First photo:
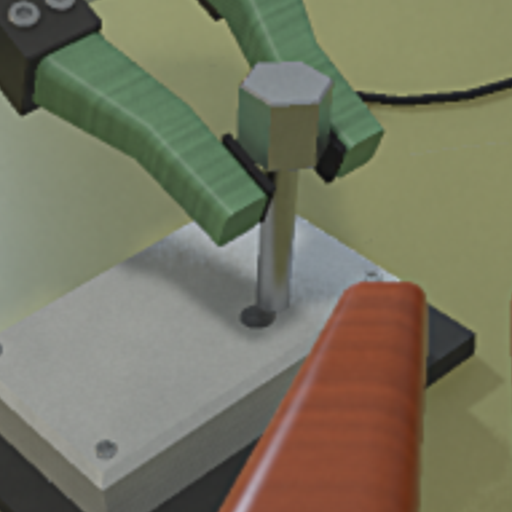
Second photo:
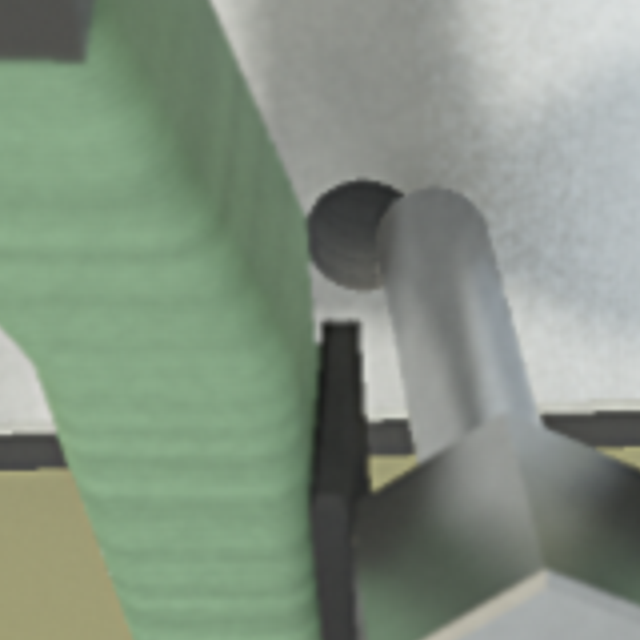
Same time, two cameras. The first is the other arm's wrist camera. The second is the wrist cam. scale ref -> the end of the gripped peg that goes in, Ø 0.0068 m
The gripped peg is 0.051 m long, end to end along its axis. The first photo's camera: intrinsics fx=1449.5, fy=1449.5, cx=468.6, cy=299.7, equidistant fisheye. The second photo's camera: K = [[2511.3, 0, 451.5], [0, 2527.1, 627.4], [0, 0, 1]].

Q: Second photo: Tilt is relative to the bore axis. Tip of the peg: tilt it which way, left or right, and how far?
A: 6° to the right

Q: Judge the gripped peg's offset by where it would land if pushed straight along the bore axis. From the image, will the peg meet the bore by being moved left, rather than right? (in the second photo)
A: Yes
